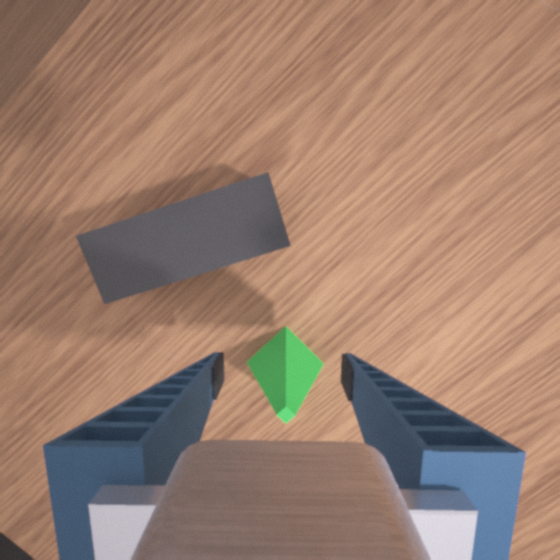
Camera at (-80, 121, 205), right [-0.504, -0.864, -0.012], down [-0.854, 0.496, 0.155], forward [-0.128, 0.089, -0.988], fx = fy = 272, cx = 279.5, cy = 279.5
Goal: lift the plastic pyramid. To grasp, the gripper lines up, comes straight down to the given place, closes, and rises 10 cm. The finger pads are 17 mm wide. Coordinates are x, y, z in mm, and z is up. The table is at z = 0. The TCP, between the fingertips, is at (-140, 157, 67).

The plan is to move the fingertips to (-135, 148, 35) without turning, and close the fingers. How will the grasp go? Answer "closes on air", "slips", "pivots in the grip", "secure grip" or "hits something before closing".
closes on air

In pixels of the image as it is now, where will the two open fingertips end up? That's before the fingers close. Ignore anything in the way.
(242, 331) and (339, 332)
